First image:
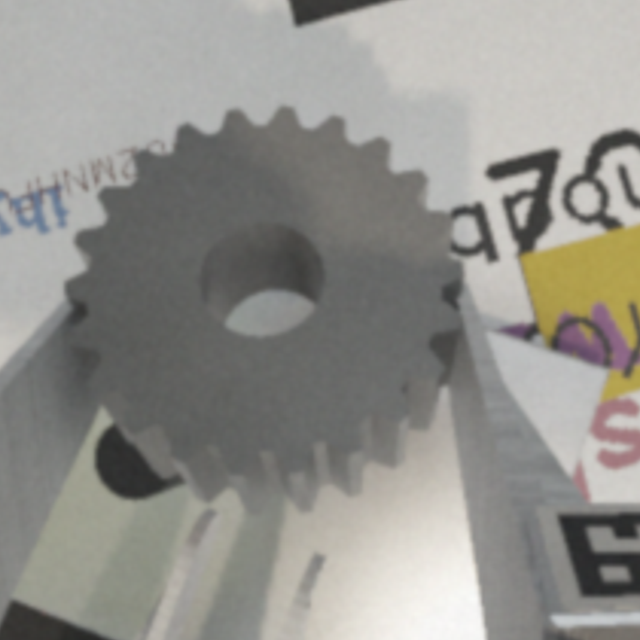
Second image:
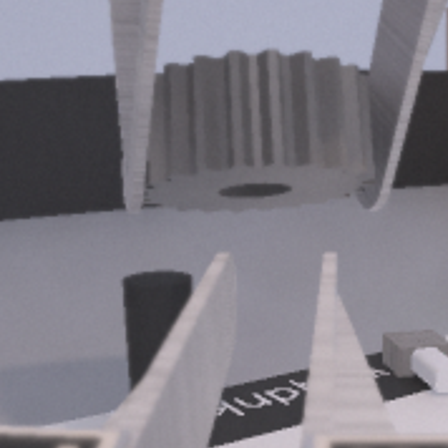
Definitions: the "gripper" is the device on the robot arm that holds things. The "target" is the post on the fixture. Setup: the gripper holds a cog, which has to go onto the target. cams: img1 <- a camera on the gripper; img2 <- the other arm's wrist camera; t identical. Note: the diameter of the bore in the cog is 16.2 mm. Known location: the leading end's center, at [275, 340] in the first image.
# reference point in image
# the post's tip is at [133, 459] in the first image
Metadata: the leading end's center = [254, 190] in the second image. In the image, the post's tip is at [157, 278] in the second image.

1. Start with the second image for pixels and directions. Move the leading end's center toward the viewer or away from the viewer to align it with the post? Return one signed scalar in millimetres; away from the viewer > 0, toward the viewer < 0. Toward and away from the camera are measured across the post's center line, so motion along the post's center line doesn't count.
-23.6
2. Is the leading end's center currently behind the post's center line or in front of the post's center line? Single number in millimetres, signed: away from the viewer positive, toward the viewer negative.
23.6
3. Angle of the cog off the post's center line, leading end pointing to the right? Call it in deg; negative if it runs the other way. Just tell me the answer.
1
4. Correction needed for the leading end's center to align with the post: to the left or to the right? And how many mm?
Left, 20.6 mm
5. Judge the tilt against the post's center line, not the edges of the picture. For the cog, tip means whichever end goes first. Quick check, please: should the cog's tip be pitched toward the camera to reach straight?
No
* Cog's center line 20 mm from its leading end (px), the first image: [263, 287]
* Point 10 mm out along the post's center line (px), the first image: [117, 463]
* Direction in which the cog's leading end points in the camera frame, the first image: [0.00, 0.38, 0.92]
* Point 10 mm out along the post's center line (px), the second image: [154, 227]
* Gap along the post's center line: 13.3 mm
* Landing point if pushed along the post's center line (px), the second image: [256, 251]
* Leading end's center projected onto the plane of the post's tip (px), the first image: [286, 344]
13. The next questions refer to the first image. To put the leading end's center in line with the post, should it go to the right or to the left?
Left
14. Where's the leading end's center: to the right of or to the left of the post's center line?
Right
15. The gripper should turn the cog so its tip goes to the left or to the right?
So the tip goes to the right.
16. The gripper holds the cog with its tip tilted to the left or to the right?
The tip is tilted to the left.
